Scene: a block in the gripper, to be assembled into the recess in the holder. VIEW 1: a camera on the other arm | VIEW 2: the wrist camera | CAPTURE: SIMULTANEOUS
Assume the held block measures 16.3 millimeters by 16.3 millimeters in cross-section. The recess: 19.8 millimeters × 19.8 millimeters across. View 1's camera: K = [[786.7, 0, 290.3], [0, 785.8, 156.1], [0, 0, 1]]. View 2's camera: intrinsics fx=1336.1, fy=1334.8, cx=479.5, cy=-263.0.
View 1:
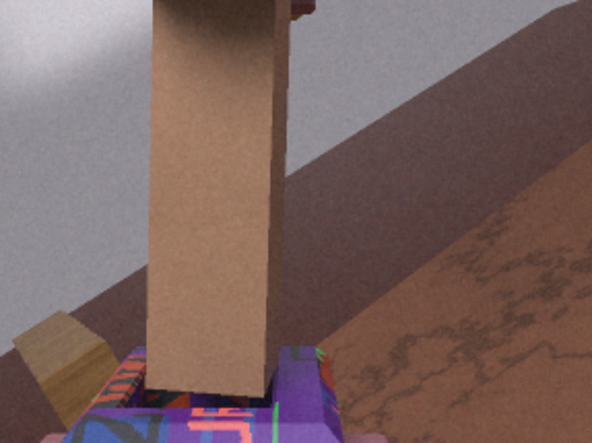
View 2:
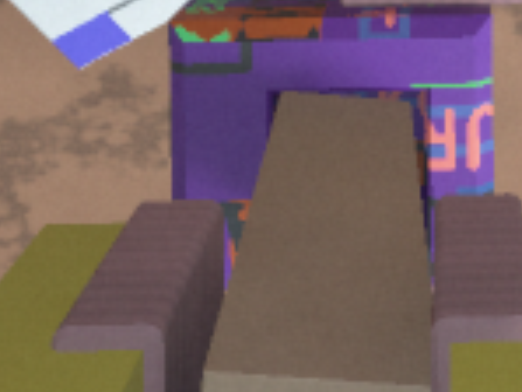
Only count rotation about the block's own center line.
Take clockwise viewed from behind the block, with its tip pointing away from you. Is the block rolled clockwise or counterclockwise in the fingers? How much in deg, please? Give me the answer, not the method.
Clockwise, 7°
